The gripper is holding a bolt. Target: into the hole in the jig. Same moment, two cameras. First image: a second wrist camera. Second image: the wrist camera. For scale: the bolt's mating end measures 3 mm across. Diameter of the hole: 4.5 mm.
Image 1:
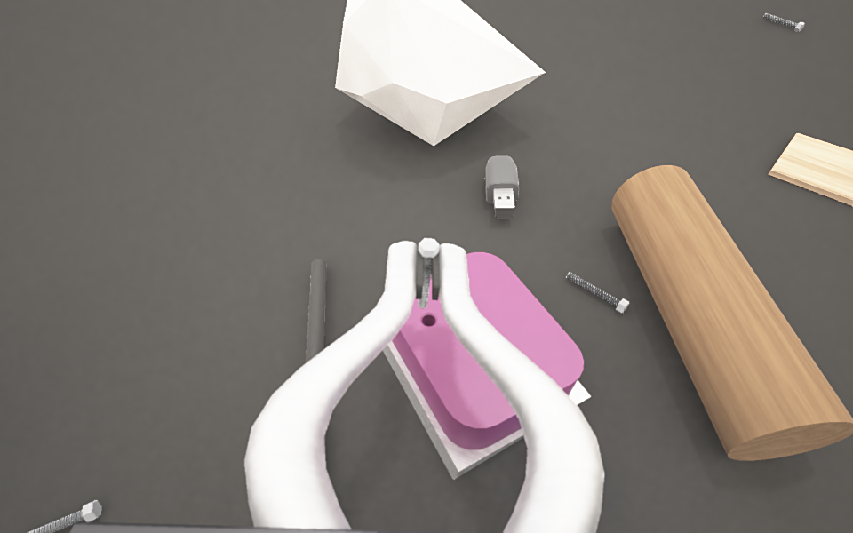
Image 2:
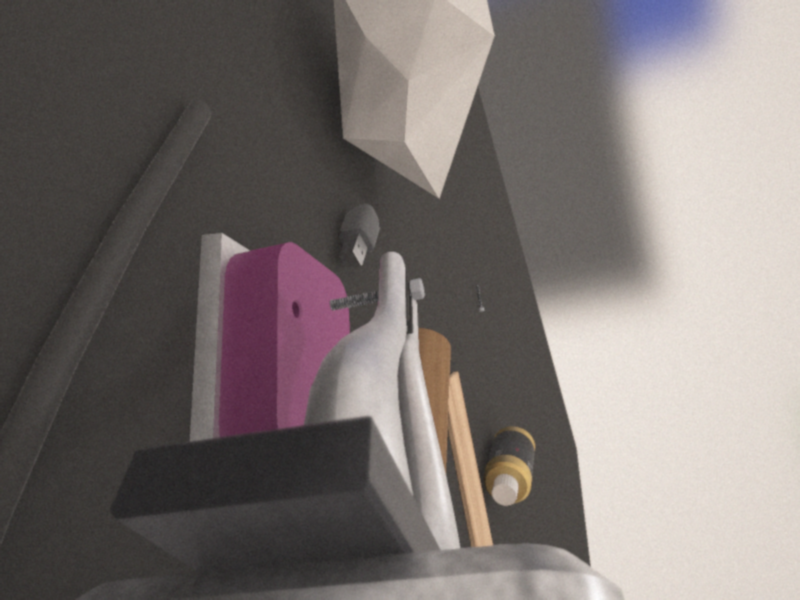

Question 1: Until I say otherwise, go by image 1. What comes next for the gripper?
Swing the bolt's rear end 3° left and 5° toward the camera, pivoting on its tip. Move the bolt 2.2 mm right and 3.3 mm away from the camera. Then slide it straight in.
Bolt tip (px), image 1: [422, 305]
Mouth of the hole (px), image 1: [429, 319]
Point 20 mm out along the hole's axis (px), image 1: [431, 278]
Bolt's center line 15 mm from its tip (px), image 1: [426, 268]
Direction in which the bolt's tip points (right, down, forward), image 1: [-0.08, 0.72, 0.69]
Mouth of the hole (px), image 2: [297, 309]
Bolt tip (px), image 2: [331, 305]
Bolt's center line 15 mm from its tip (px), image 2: [387, 294]
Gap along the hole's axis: 11.7 mm
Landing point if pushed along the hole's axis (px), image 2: [290, 312]
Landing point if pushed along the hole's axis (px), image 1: [421, 327]

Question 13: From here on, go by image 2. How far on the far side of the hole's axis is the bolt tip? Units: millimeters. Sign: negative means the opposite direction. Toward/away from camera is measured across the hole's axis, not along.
-4.0

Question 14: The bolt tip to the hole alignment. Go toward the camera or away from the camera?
Away
